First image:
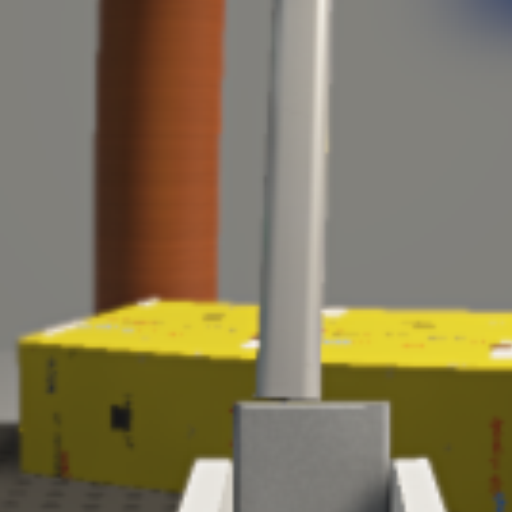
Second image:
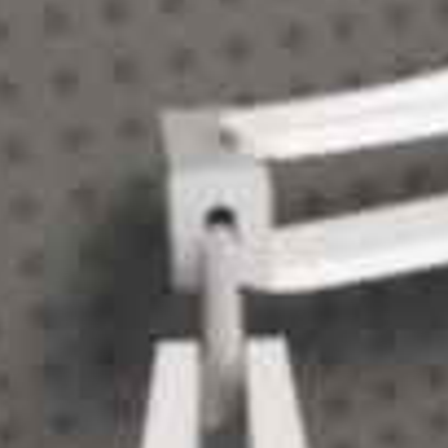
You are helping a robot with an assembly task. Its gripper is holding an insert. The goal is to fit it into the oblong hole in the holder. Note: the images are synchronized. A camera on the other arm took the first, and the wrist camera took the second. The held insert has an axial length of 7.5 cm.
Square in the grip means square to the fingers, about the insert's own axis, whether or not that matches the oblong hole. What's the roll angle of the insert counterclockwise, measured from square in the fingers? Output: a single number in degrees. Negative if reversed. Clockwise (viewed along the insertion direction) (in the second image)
+0.3
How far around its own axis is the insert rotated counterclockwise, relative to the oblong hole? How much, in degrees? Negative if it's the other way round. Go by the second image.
-1.6
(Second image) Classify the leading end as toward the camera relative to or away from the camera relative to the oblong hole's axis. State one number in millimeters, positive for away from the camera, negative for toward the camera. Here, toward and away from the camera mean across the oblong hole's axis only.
+2.8
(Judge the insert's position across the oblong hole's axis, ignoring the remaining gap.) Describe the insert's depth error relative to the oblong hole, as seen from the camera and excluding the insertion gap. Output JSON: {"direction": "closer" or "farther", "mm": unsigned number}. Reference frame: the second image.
{"direction": "farther", "mm": 2.8}
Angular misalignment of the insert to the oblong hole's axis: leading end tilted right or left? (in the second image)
right
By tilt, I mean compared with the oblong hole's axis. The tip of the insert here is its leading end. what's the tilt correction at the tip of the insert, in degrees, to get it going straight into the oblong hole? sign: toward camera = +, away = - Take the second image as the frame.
+2.7°
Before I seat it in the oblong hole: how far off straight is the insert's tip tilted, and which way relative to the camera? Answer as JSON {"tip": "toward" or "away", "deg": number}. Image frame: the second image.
{"tip": "away", "deg": 2.7}
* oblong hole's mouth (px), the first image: [312, 402]
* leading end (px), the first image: [287, 399]
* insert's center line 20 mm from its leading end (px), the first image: [293, 240]
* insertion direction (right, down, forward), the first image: [0.00, 0.95, -0.30]
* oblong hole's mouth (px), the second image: [221, 230]
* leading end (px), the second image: [219, 250]
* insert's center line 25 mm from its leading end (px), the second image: [220, 302]
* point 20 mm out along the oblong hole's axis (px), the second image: [234, 273]
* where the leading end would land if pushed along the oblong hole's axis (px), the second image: [218, 249]
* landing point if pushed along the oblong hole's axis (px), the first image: [287, 402]
